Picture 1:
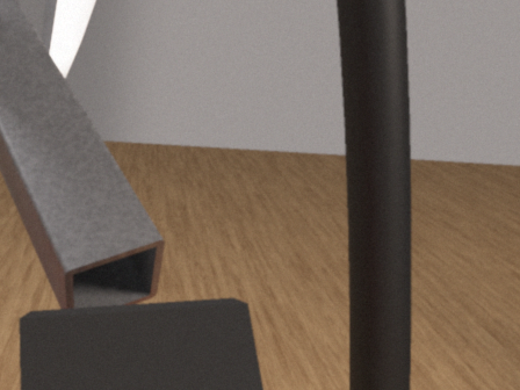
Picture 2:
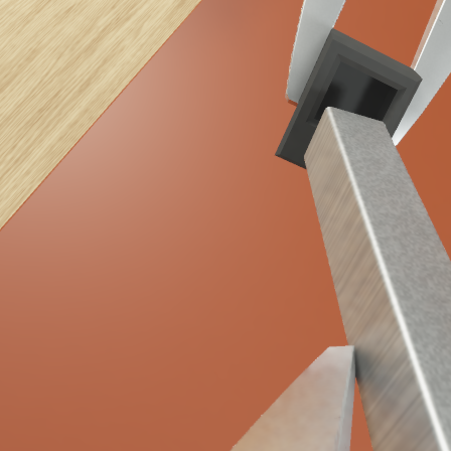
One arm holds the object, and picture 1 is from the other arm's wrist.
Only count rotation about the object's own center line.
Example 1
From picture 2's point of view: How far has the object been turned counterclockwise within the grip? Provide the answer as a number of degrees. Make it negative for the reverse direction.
-29
